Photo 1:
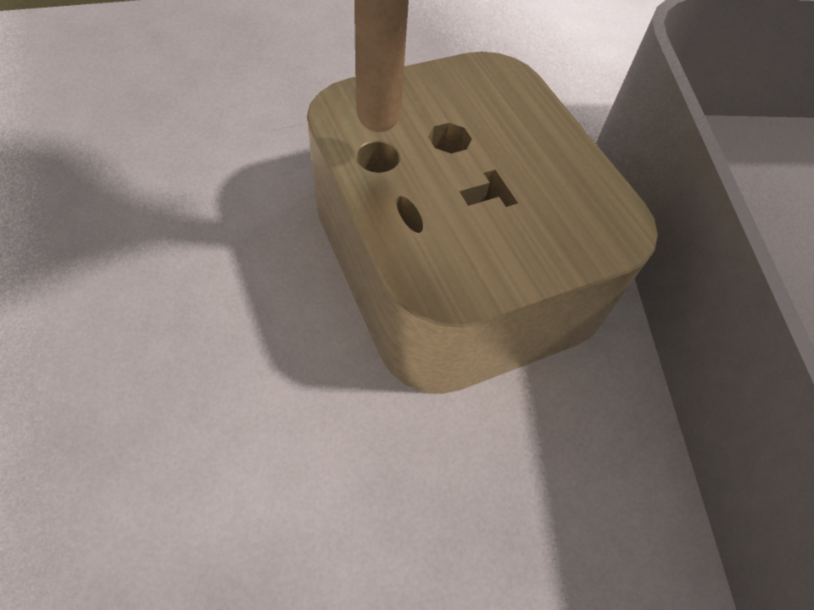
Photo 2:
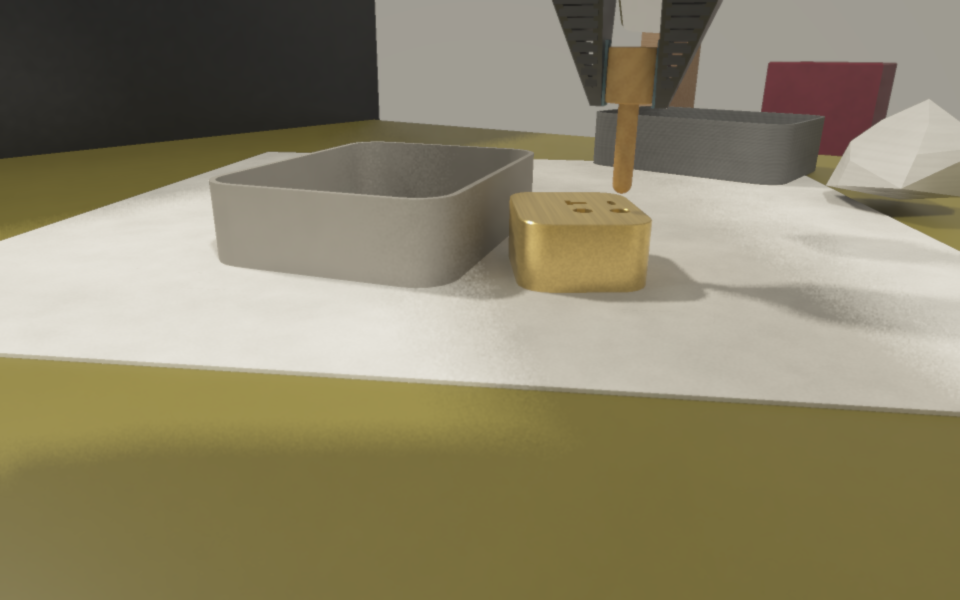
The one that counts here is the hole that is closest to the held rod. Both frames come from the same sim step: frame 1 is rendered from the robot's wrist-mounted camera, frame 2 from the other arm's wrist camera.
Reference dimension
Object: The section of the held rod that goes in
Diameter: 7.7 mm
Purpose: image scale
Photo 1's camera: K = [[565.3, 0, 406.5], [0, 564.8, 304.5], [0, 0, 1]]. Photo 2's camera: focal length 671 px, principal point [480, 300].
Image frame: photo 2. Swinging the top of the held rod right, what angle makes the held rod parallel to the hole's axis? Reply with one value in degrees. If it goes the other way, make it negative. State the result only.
0
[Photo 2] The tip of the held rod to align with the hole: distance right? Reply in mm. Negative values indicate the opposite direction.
-0.1
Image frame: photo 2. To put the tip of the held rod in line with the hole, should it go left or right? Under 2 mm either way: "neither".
neither
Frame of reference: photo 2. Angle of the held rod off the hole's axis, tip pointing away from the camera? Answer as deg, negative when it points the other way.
0
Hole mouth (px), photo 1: [377, 156]
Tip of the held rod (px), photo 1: [378, 126]
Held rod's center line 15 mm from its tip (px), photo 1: [380, 48]
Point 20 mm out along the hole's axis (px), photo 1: [380, 60]
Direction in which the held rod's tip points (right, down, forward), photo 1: [-0.06, 0.53, 0.85]
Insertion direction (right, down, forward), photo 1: [-0.06, 0.52, 0.85]
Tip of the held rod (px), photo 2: [621, 193]
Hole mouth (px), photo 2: [619, 210]
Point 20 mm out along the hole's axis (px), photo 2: [623, 160]
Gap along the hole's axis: 7.0 mm
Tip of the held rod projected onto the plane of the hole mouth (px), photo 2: [619, 210]
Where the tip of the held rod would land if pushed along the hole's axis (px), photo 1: [377, 155]
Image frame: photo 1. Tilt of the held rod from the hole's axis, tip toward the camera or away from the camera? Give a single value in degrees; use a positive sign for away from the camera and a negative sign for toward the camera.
0
